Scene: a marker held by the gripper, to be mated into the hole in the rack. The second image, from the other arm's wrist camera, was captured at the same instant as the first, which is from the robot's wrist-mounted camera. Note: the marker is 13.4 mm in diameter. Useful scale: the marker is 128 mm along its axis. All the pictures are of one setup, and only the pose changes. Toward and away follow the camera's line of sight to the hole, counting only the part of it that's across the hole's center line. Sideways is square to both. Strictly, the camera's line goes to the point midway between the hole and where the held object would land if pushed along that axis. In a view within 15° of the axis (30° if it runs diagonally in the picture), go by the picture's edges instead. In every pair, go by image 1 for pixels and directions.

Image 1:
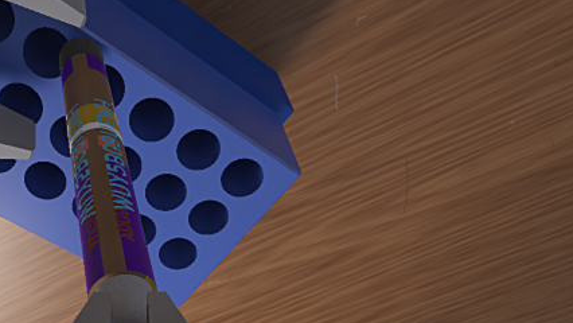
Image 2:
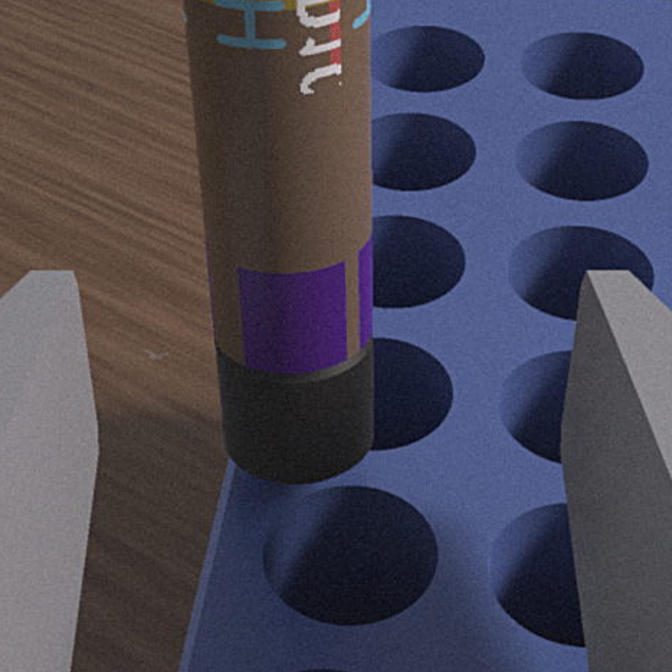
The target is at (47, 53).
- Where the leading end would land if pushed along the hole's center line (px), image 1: (81, 54)
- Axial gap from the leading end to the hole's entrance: 4 mm

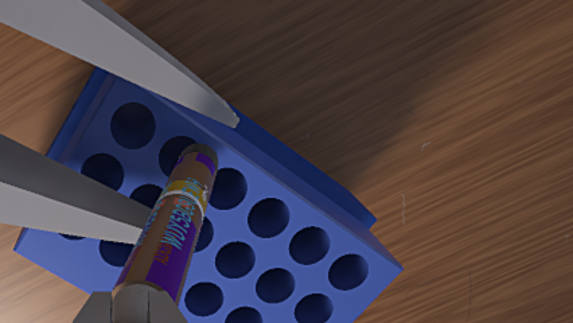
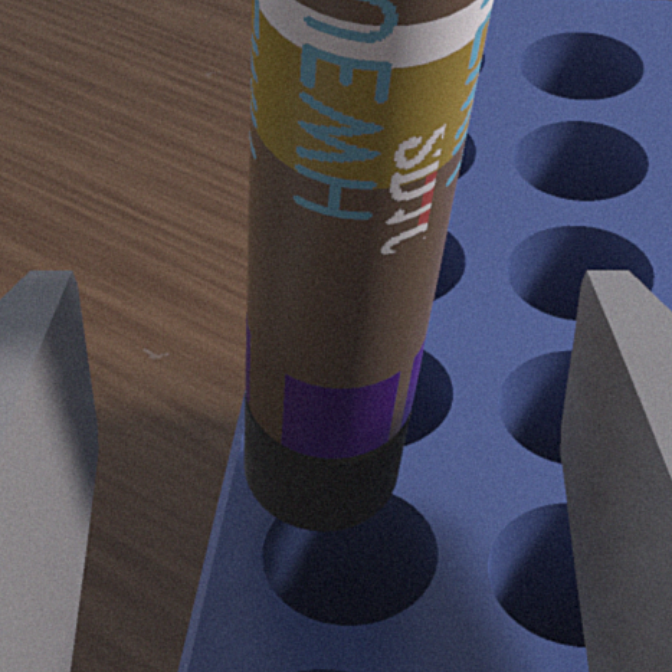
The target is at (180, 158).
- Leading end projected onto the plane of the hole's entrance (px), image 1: (197, 159)
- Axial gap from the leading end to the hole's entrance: 5 mm

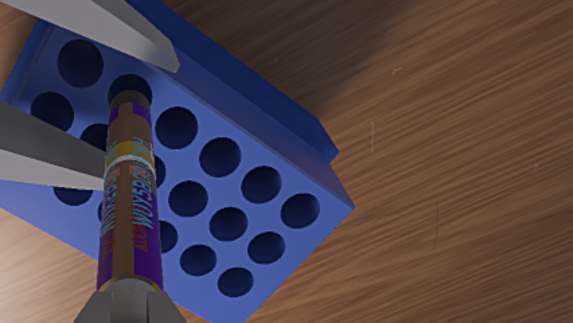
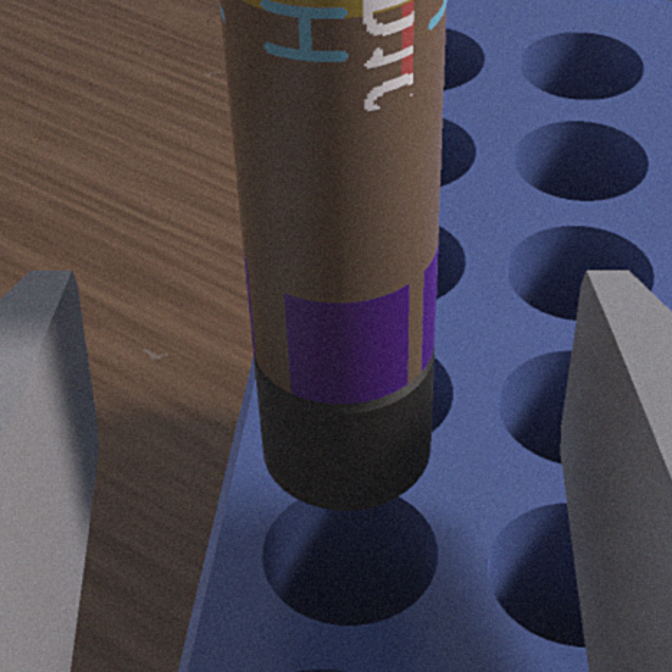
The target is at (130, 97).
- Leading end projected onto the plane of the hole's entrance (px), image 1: (130, 97)
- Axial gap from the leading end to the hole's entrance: 13 mm

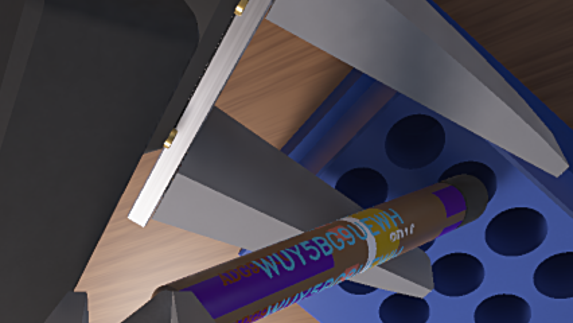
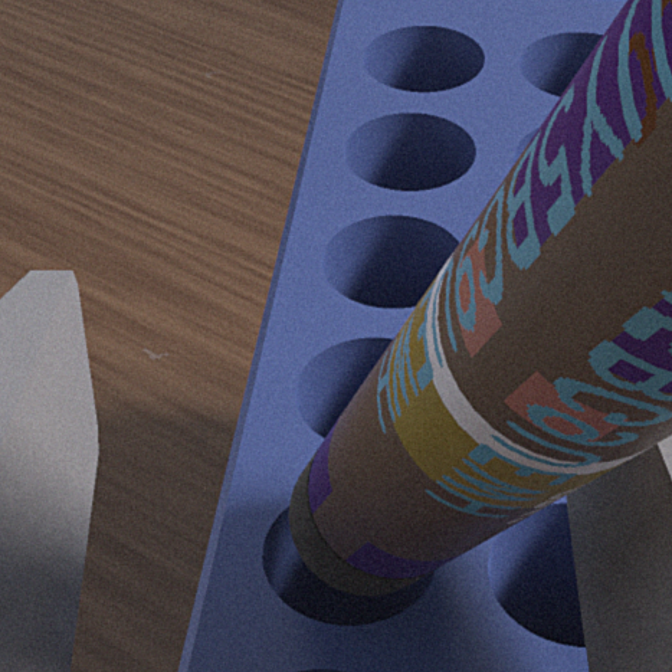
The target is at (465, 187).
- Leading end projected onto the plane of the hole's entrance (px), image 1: (464, 193)
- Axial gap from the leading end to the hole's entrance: 4 mm

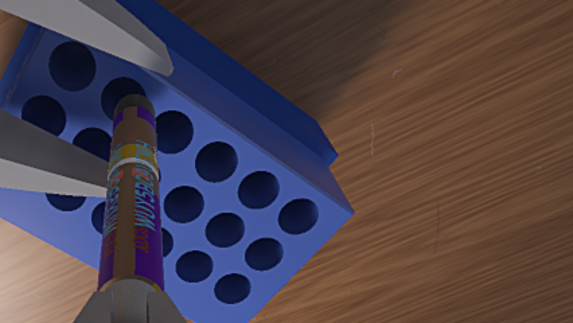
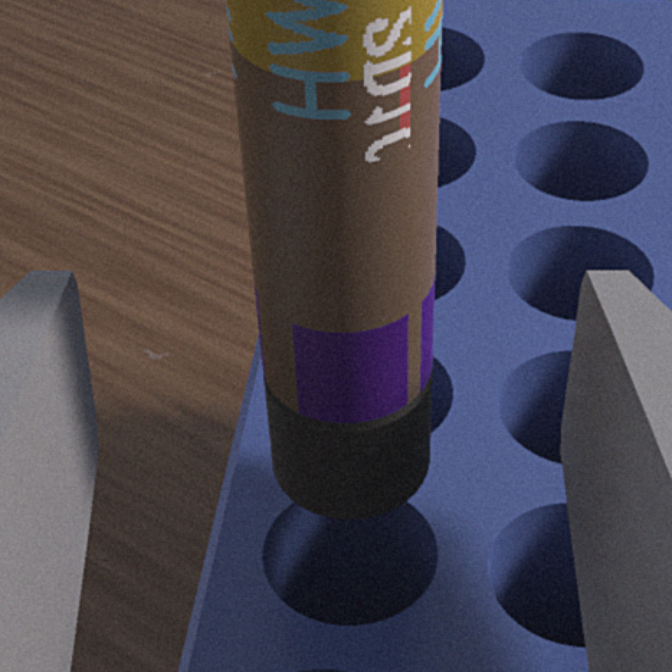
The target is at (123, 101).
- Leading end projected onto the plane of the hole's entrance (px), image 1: (134, 107)
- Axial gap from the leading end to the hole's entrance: 7 mm

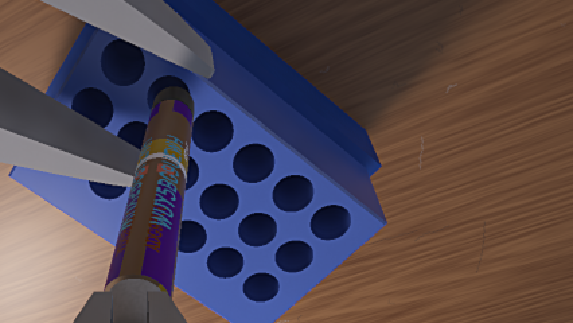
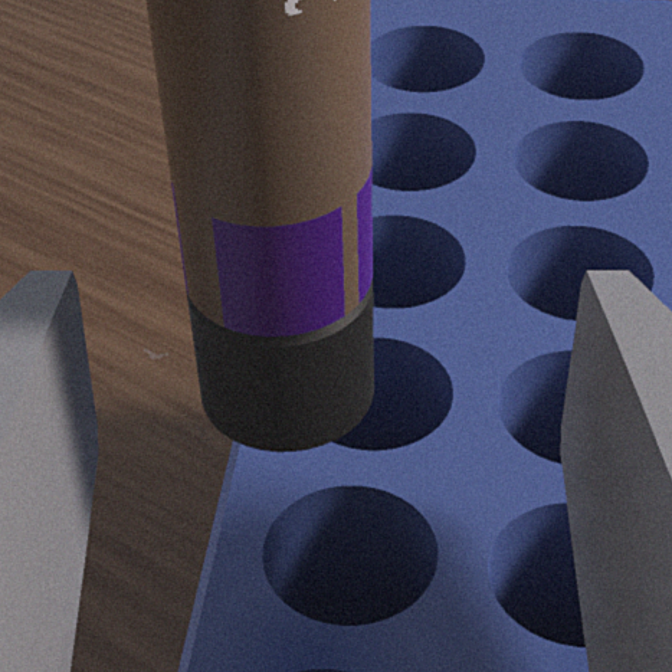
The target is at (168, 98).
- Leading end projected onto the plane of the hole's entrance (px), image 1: (177, 88)
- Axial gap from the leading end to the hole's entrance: 19 mm
